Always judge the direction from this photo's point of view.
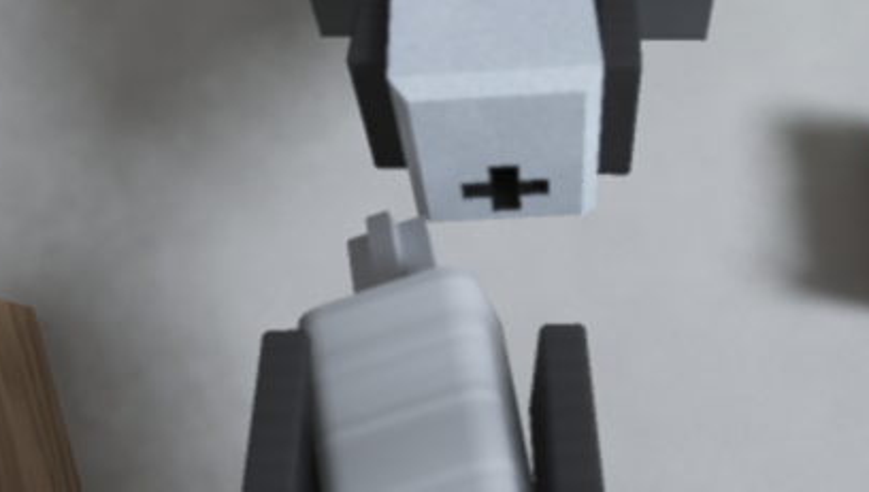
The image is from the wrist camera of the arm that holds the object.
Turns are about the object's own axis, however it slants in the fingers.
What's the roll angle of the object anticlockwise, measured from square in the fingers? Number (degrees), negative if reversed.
14
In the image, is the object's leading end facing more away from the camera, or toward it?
away
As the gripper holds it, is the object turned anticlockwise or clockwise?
anticlockwise
